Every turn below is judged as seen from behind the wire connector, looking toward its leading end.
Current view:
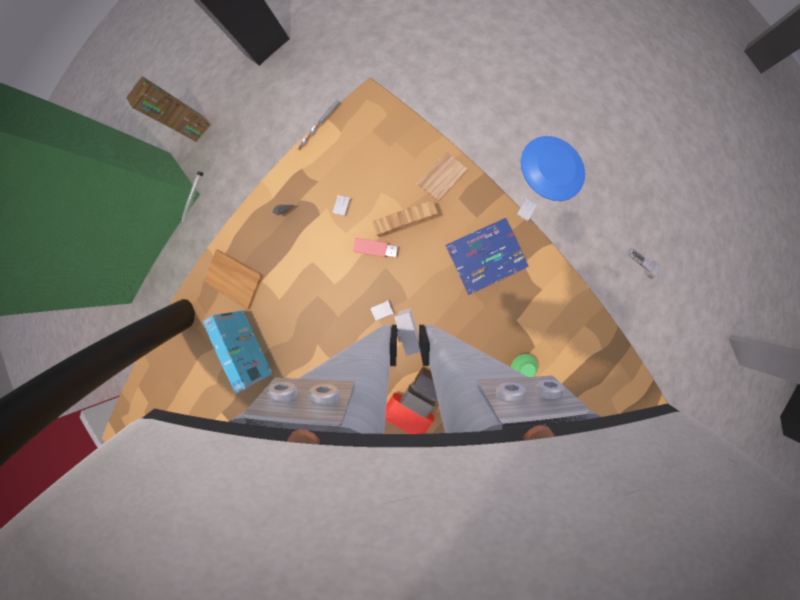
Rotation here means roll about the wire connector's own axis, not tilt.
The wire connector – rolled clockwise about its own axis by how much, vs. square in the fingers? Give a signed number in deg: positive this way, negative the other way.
-17

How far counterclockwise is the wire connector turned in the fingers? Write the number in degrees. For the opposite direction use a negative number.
17

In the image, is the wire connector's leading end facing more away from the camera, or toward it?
Away
